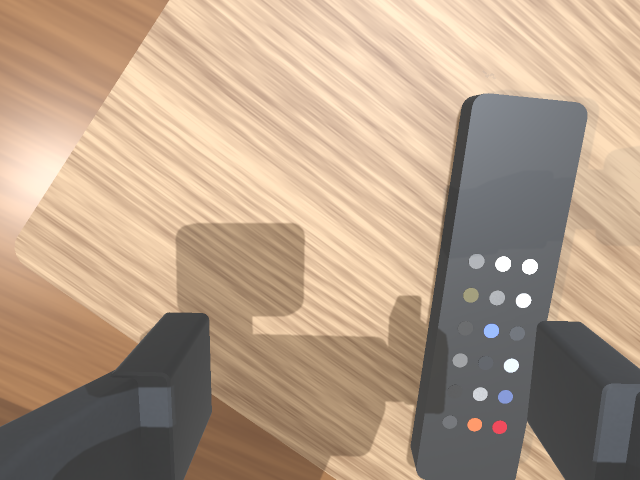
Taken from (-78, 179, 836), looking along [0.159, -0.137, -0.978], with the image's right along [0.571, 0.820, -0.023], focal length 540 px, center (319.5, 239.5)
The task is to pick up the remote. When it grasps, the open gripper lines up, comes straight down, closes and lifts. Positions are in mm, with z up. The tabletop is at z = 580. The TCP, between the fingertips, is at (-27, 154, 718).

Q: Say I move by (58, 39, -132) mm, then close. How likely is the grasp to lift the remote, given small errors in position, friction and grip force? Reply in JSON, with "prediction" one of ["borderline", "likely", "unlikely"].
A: {"prediction": "likely"}

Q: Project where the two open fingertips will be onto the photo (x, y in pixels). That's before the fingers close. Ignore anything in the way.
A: (408, 297) and (565, 300)

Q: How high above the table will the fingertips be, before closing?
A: 7 mm
